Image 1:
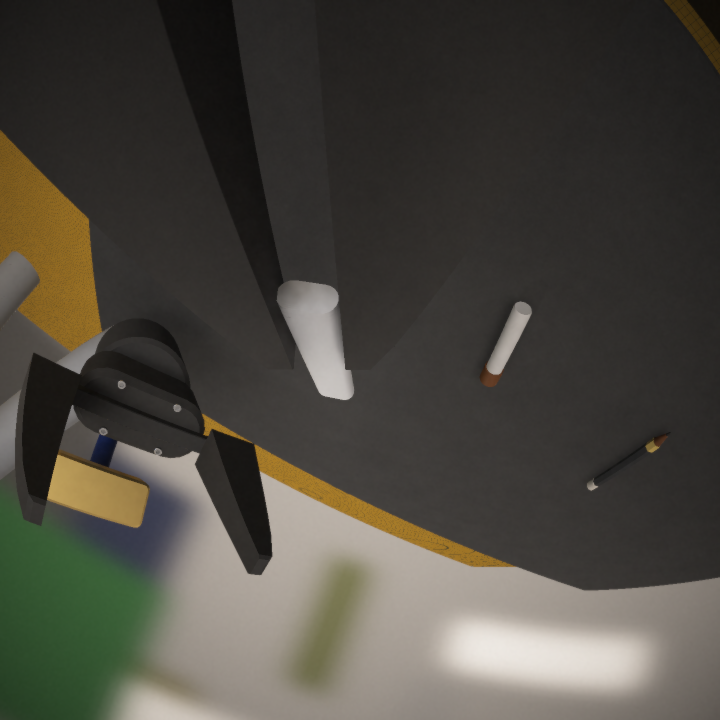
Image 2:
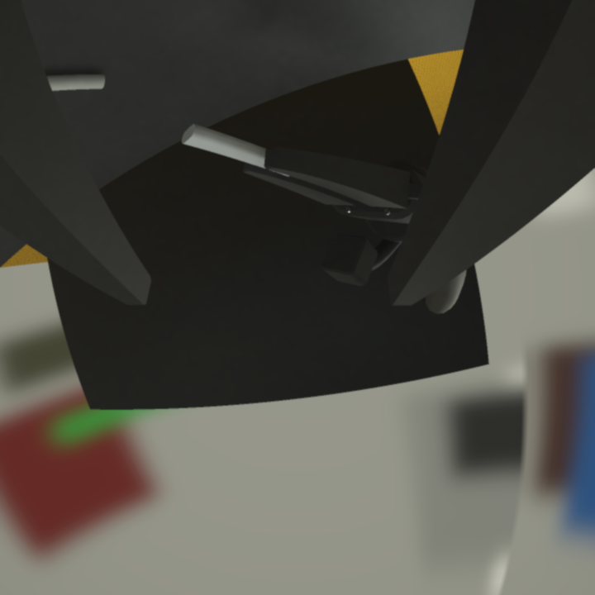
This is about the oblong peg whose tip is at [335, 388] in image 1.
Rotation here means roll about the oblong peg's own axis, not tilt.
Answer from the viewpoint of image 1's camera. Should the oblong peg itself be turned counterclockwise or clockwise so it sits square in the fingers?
Counterclockwise
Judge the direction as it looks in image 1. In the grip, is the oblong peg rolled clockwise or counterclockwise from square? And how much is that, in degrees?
12° clockwise
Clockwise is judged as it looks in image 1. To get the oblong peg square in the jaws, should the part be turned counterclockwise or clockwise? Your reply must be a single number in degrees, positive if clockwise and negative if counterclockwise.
-12
